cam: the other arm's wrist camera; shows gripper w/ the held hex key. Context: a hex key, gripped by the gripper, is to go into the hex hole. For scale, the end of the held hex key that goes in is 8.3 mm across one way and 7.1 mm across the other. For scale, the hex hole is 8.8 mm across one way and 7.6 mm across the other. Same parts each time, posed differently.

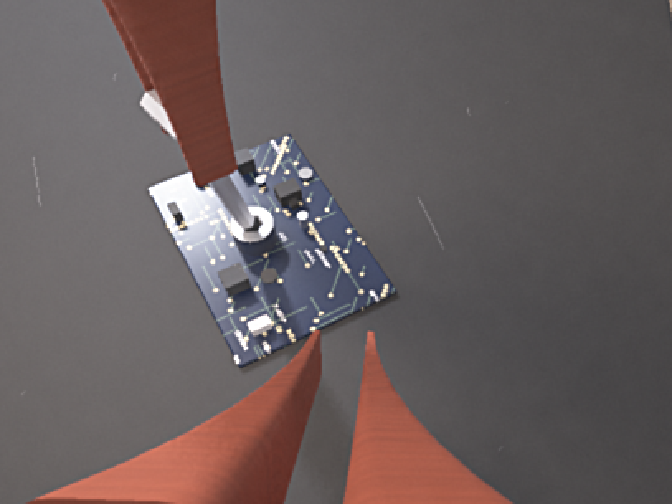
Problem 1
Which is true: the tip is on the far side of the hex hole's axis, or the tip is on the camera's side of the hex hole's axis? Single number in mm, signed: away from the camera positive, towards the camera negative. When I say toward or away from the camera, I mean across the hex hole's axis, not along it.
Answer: -0.6

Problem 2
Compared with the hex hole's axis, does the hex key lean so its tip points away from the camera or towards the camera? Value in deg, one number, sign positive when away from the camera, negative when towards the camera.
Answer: 12.2

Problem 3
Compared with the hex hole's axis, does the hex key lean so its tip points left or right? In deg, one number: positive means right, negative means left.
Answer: 8.1

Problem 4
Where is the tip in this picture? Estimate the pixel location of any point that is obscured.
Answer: (245, 221)

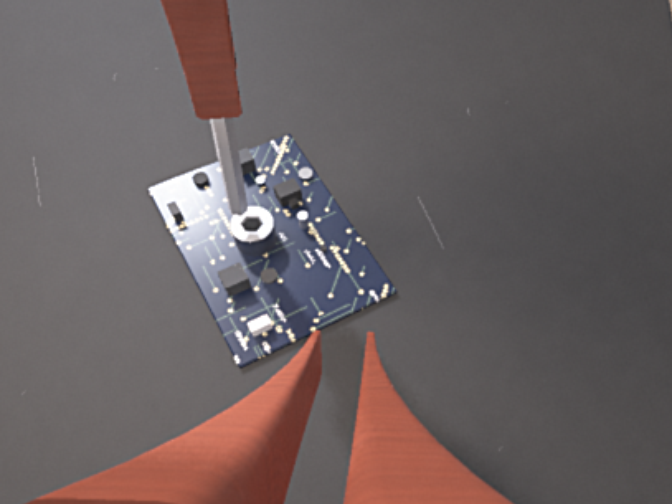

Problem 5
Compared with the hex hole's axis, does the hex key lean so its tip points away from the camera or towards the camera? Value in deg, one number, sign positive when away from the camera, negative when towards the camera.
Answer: -7.5

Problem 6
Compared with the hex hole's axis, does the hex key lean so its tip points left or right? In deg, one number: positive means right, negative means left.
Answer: -5.0

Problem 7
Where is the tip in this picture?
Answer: (238, 210)

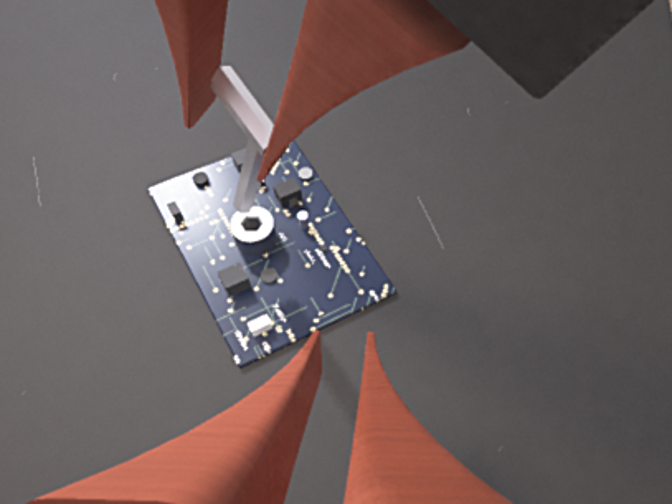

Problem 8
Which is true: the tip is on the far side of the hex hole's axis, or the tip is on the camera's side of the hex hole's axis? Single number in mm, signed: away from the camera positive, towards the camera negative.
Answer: -3.2

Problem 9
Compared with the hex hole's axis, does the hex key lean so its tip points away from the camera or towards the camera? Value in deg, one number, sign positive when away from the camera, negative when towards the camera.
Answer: 23.6

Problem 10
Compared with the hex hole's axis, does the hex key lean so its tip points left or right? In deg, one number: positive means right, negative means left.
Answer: -11.4

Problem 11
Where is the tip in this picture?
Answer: (243, 205)

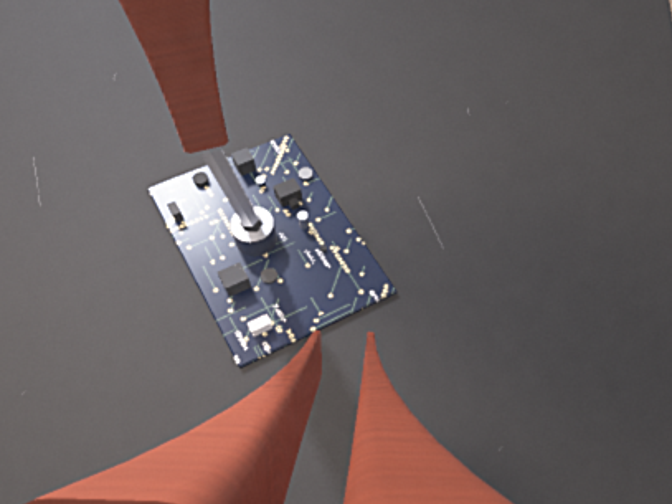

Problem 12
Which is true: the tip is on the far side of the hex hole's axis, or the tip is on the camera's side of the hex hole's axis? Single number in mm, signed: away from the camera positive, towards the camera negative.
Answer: -0.1

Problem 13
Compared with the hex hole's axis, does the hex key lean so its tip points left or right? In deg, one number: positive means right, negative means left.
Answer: 9.7

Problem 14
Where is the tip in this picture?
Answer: (250, 219)
